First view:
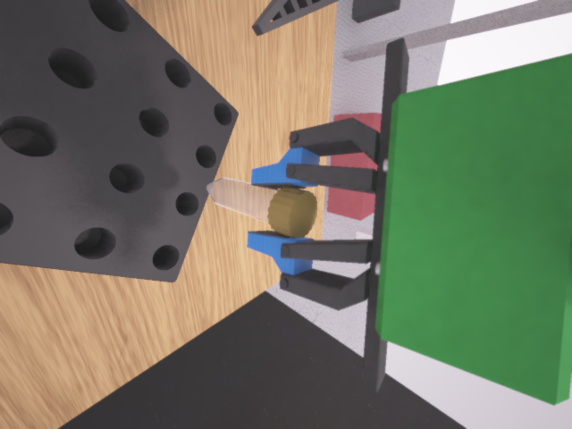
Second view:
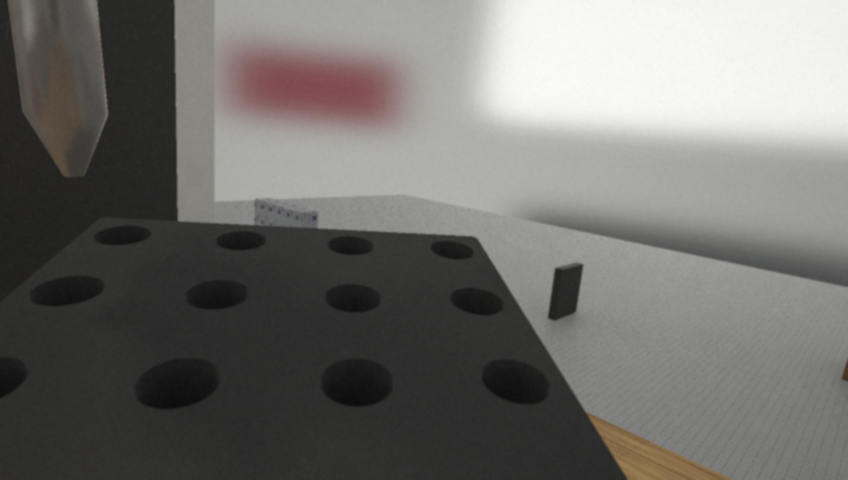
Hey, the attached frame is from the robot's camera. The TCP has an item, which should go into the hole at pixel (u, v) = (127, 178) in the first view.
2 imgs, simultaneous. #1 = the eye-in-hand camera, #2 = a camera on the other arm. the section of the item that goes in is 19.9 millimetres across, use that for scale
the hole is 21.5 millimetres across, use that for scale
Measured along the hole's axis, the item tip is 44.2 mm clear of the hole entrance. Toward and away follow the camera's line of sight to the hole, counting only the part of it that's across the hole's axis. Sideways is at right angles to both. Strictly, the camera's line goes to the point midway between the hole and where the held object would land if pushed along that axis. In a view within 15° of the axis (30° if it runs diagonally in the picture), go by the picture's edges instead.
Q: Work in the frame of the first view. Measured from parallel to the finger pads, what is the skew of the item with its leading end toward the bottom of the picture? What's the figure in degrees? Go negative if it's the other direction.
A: -10
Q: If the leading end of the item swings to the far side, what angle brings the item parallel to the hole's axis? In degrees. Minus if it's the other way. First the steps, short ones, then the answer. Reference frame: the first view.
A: Leading end at (209, 187)
50 mm back along its center line: (255, 201)
If it were straight, that would be at (258, 186)
The difference has a component of 2.7 px to the near side
At about 1.19 px/mm, that's 2.7 / 1.19 = 2.3 mm
Its rear end leans asin(2.3 / 50) = 3° that way, so its leading end points to the far side
So: -3
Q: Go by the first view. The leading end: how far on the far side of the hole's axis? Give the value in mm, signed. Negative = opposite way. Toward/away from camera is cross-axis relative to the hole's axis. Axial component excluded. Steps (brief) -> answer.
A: The first view: leading end at (209, 187), hole at (127, 178)
The second view: leading end at (74, 175), hole at (217, 294)
Let g be the gap along the axis, d the offset away from the first view's camera, and s the offset downward in the first view
s ≈ 9.4 mm
In the first view it looks 47.0 mm out along the axis: 0.3 g + 0.95 d - 0.08 s = 47.0
In the second view it looks 37.8 mm out along the axis: 0.87 g - 0.14 d + 0.47 s = 37.8
Solving: g = 44.2 mm, d = 36.3 mm
So: 36.3
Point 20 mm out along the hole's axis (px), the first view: (138, 177)
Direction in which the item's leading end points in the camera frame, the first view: [-0.76, -0.24, 0.60]
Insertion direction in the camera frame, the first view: [-0.80, -0.06, 0.60]
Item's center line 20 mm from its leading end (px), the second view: (66, 105)
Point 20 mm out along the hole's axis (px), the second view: (215, 243)
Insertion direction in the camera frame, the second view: [-0.12, 0.92, 0.38]
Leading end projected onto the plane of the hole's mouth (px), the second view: (94, 305)
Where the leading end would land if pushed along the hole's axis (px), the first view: (179, 188)
